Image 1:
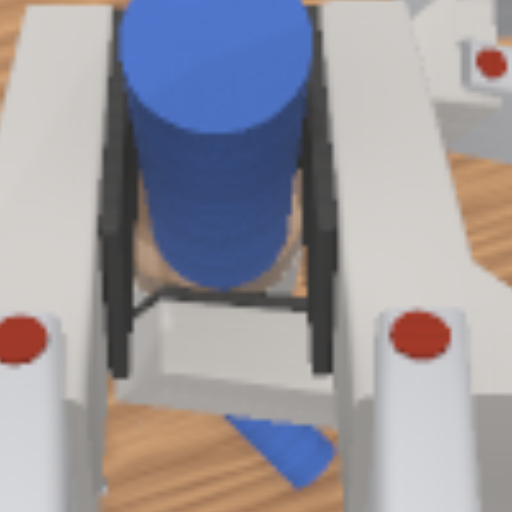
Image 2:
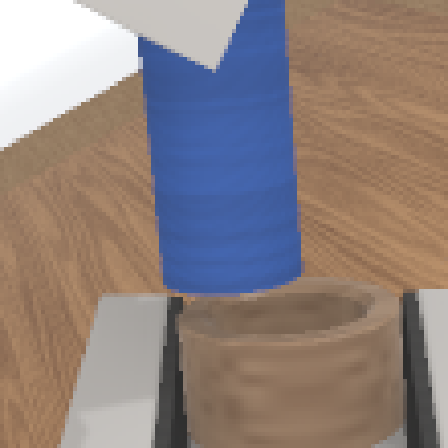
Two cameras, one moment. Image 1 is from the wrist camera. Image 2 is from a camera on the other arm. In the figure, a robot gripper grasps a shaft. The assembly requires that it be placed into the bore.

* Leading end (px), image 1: (220, 220)
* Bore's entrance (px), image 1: (203, 181)
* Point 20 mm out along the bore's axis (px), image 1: (201, 133)
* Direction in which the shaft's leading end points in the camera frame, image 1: [0.01, 0.38, 0.93]
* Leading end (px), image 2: (232, 275)
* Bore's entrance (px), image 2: (288, 307)
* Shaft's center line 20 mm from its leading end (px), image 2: (218, 106)
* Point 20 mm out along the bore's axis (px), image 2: (276, 143)
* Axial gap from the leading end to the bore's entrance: 5 mm
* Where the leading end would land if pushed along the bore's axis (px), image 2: (236, 315)
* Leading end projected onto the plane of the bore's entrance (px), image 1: (220, 230)
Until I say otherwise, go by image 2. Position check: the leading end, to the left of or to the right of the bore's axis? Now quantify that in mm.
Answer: Left, 6 mm
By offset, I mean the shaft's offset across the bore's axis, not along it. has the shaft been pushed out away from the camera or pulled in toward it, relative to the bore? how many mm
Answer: pulled in toward the camera, 2 mm
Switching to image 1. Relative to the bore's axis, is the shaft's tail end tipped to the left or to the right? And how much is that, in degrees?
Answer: 0°
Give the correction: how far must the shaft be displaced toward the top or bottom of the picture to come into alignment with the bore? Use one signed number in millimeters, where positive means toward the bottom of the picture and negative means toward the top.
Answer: -6 mm
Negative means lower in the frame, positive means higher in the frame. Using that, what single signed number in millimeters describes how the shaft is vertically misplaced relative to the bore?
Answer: -6 mm
